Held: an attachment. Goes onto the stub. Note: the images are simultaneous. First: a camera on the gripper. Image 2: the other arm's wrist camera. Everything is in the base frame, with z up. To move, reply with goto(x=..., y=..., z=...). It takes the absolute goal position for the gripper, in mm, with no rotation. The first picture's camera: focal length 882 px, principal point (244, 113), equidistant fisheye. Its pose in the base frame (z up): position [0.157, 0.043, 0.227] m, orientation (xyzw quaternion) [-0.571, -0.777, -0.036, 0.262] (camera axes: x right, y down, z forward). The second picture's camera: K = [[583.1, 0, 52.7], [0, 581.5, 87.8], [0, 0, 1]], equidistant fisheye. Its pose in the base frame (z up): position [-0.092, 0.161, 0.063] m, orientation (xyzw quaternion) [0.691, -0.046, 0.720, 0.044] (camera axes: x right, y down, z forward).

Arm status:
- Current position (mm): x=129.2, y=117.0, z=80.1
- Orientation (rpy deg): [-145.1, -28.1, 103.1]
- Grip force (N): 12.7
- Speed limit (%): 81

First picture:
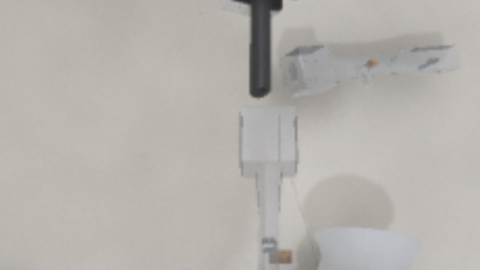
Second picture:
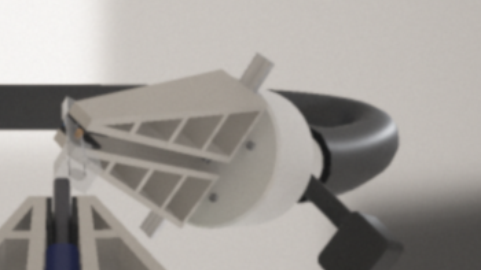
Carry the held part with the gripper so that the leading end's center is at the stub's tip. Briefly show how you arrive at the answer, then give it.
Now at x=129.2, y=117.0, z=80.1
Move by x=-6.1, y=-0.4, z=-5.5
x: 129.2 - 6.1 = 123.1
y: 117.0 - 0.4 = 116.6
z: 80.1 - 5.5 = 74.6
Answer: goto(x=123.1, y=116.6, z=74.6)
